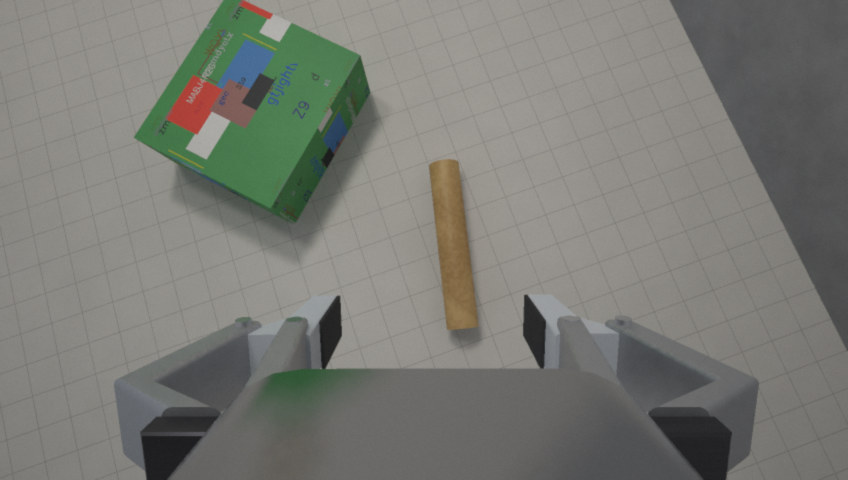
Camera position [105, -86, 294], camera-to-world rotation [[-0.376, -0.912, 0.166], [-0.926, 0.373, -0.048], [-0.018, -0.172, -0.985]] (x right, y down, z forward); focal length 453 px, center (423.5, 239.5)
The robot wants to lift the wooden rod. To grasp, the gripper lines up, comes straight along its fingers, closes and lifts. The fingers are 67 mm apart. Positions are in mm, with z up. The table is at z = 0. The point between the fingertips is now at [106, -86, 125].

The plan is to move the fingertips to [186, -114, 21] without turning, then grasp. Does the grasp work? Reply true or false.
false
